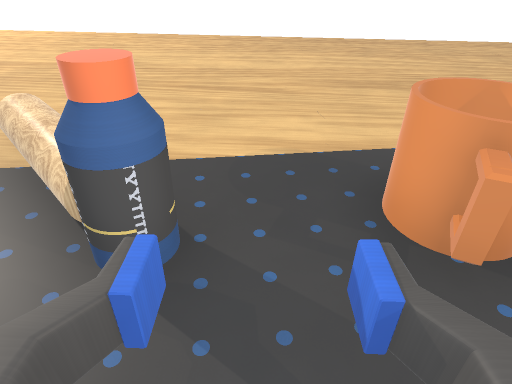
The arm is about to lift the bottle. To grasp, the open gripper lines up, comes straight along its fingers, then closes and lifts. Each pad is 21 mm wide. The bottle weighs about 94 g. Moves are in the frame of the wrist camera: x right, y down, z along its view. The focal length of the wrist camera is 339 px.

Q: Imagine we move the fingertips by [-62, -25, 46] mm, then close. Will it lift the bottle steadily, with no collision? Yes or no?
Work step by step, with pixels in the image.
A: Open fingertips: [59, 189] and [194, 192]
Their height above the table: 38 mm
Way in: clear.
The fingers overlap it by 18 mm from their tips.
Width at the pads: 43 mm
Once gripped, the pads press on it about 15° from head-on.
Weight: about 94 g
Center of mass: [122, 177]
The pads can hold that.
Answer: Yes
